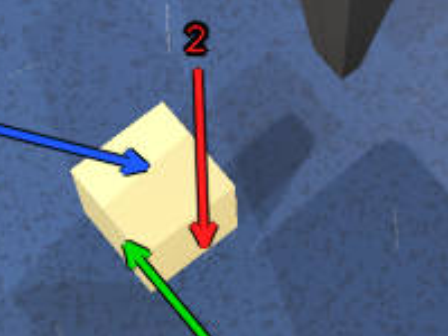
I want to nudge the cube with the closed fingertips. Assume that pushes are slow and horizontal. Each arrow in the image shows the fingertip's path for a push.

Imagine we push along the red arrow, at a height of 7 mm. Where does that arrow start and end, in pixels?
From (197, 71) to (204, 243)

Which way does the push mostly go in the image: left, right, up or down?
down

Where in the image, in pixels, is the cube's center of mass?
(156, 199)

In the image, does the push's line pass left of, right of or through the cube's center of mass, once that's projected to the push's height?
Right of it

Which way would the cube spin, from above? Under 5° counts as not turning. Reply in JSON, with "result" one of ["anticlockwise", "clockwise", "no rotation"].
{"result": "clockwise"}
